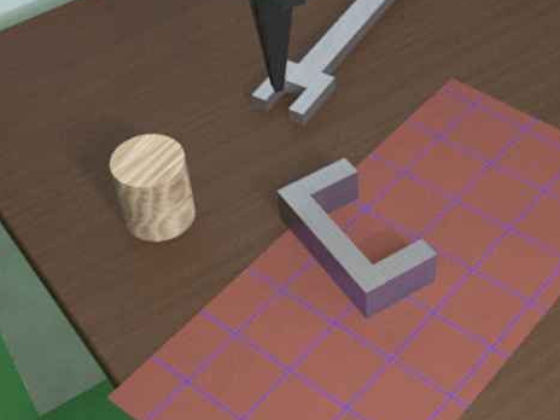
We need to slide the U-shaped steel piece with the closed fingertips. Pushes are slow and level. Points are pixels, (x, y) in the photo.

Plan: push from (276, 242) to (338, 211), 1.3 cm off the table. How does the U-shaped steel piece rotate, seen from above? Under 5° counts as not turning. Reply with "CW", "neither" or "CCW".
CW
